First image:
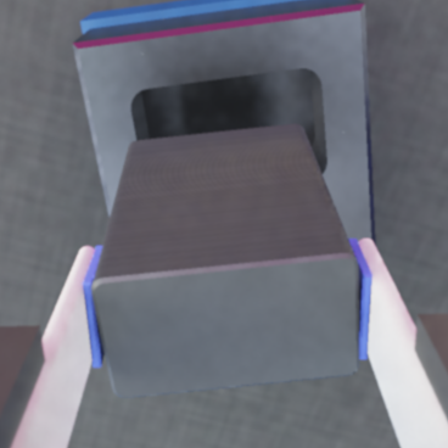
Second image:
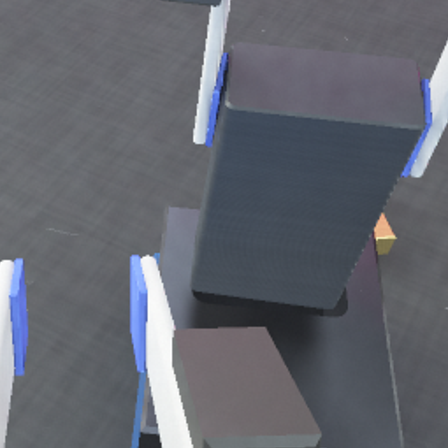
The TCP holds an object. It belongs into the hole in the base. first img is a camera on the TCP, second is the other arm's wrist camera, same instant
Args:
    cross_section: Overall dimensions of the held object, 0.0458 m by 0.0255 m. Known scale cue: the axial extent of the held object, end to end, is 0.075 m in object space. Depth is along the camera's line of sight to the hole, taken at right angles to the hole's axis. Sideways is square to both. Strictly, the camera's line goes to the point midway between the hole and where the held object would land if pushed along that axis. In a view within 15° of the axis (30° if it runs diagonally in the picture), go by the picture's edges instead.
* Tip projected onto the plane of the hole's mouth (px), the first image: (220,165)
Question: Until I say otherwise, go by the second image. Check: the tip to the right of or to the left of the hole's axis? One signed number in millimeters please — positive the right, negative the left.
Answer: -2.3
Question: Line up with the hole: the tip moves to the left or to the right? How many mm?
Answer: Right, 2.3 mm
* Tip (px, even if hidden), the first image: (220,178)
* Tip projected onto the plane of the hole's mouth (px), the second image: (256,290)
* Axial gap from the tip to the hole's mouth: 11.0 mm
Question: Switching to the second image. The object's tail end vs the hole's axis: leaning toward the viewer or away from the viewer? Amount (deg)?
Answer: Toward, 3°
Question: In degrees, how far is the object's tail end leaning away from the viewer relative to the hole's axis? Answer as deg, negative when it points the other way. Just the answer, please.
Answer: -3
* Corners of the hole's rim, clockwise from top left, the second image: (195,233), (342,248), (349,318), (190,301)
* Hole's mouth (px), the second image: (268,274)
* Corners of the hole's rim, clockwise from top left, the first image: (127,91), (320,65), (328,178), (147,201)
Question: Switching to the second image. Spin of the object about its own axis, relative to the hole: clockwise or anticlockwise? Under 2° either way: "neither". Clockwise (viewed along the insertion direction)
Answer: neither
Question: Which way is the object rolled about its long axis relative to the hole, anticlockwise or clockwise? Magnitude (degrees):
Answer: Clockwise, 2°
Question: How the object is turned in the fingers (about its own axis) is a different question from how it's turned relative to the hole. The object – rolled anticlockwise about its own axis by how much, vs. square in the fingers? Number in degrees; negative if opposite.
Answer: 4
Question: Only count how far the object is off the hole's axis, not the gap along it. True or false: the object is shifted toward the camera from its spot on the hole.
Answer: True
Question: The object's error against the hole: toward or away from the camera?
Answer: Toward
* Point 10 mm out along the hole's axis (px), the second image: (274,255)
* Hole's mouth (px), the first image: (230,136)
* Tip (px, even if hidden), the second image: (262,269)
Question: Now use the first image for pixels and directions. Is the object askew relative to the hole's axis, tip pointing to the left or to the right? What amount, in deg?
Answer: Left, 1°
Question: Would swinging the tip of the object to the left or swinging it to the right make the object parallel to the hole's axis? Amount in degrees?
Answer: Right, 1°
